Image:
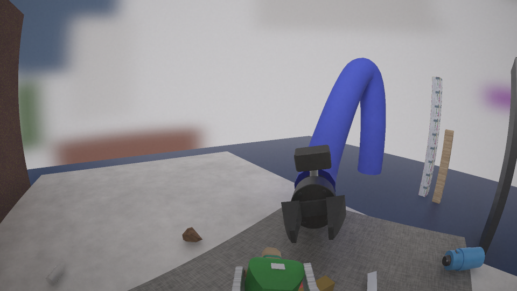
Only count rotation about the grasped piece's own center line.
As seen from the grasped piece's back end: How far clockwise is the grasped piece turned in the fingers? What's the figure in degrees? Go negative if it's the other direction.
13.3

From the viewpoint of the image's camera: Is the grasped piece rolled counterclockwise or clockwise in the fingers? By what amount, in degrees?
Clockwise, 13.3°
